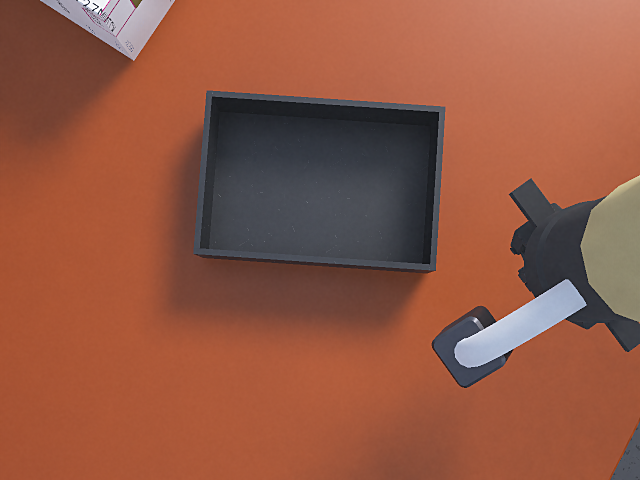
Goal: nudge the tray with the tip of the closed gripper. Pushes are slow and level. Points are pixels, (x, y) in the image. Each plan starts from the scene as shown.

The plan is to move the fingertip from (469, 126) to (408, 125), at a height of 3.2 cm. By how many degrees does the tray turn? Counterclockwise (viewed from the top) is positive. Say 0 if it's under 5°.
10

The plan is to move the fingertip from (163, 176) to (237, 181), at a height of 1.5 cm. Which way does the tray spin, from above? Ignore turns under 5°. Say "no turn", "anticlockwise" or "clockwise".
no turn

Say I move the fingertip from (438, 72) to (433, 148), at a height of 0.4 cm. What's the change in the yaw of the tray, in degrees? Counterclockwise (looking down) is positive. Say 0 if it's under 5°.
-19
